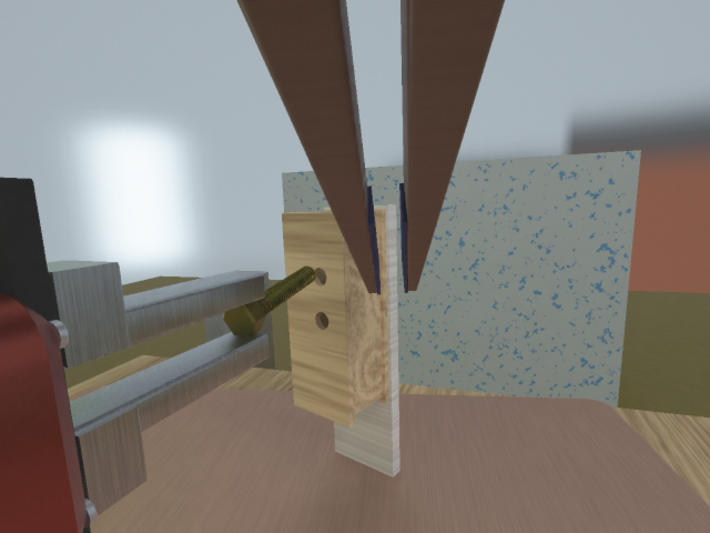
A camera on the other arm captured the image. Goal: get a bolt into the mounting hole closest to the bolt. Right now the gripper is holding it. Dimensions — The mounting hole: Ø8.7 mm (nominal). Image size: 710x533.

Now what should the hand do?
Swing the bolt's tail end 12 degrees up in the image and 12 degrees away from the camera, pivoting on its tip. Move the bolt 2.5 mm down in the image and 4.3 mm away from the camera. Then slide it straight in.
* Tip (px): (308, 274)
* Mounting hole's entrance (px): (319, 276)
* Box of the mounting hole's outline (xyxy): [313, 267, 326, 286]
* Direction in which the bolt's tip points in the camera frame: [0.40, -0.33, 0.86]
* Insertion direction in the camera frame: [0.62, -0.17, 0.77]
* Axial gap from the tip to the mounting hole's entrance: 10.9 mm
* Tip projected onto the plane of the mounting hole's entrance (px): (325, 270)
